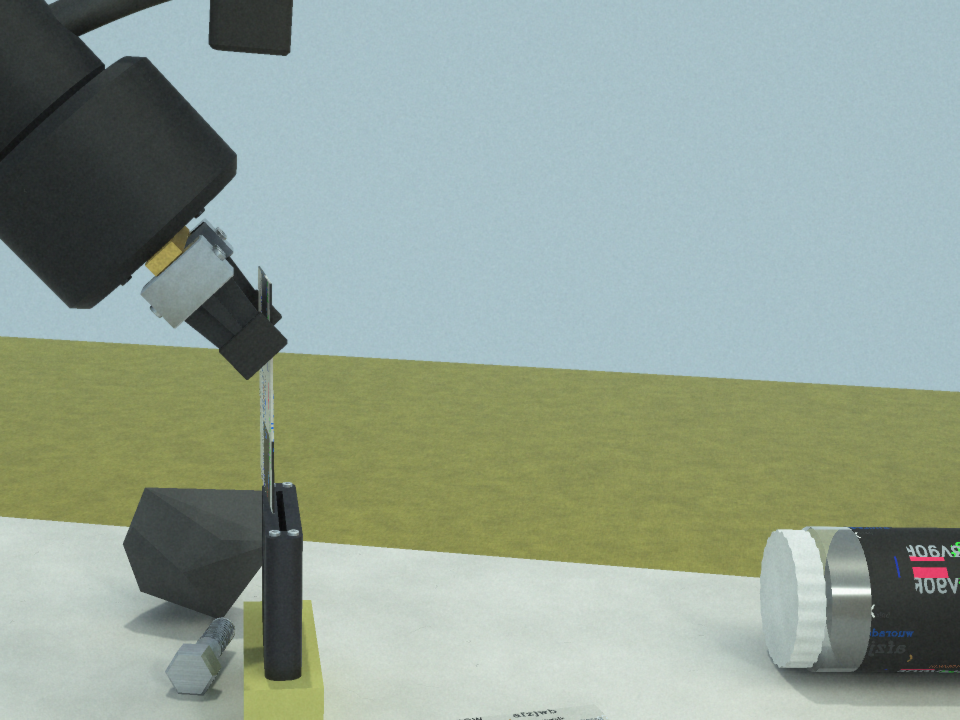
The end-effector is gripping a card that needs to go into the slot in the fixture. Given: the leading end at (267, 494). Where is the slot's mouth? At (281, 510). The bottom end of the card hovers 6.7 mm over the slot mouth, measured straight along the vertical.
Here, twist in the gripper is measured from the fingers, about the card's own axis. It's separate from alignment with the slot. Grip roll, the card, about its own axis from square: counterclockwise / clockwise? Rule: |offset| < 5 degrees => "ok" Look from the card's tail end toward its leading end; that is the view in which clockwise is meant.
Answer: ok
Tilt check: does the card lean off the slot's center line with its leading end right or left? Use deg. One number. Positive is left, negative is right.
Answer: -1
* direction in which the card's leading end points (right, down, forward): [-0.01, 0.98, 0.18]
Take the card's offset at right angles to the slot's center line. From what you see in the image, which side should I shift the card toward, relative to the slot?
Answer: The right
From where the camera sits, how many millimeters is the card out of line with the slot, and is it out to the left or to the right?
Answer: 5.3 mm, to the left
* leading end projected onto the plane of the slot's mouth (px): (267, 511)
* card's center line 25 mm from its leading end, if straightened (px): (267, 431)
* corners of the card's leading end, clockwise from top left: (261, 477), (263, 477), (274, 513), (271, 513)
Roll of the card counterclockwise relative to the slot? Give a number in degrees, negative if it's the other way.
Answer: 4
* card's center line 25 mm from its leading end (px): (266, 431)
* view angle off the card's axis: 74 degrees
